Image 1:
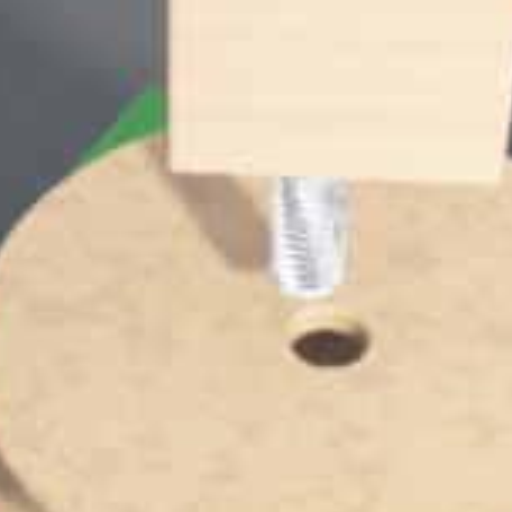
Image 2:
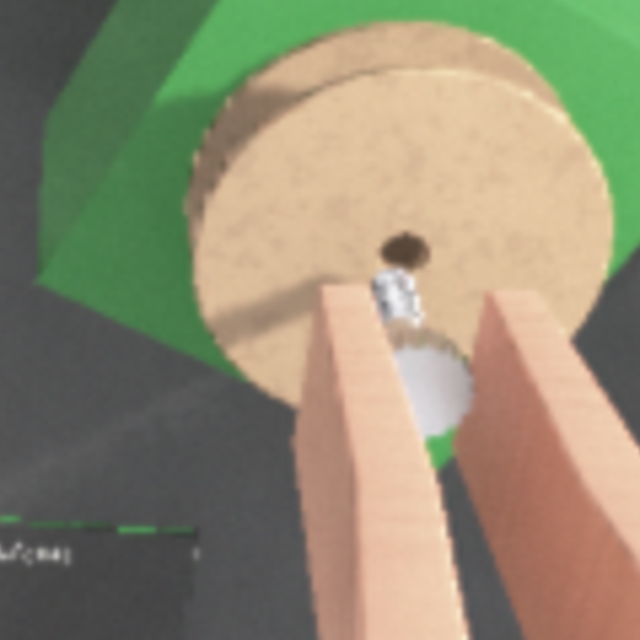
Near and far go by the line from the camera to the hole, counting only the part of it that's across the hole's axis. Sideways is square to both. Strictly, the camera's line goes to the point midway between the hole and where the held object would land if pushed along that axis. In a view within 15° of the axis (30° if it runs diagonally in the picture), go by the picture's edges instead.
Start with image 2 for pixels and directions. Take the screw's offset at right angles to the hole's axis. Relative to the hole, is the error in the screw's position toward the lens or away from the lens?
Away from the lens

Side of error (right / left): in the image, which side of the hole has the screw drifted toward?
Left

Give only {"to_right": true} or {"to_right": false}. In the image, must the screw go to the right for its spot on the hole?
{"to_right": true}

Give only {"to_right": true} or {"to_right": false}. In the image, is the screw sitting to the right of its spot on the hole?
{"to_right": false}

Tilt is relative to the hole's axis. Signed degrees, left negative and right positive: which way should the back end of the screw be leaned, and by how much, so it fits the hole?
+3°

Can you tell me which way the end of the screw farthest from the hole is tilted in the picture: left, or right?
Left
